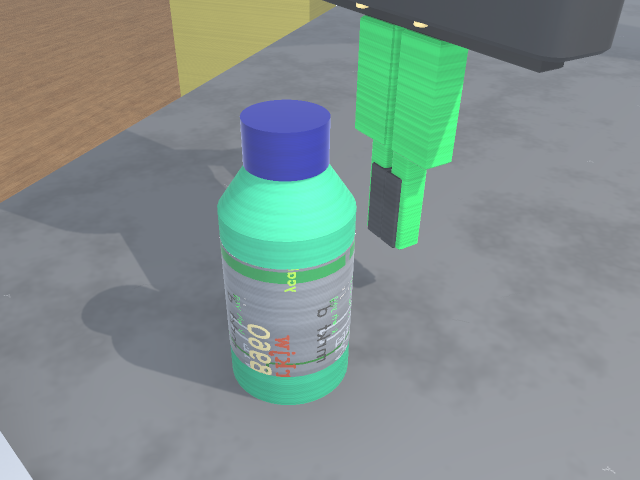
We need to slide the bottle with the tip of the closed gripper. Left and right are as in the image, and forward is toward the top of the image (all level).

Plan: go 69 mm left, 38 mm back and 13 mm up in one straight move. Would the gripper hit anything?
Yes
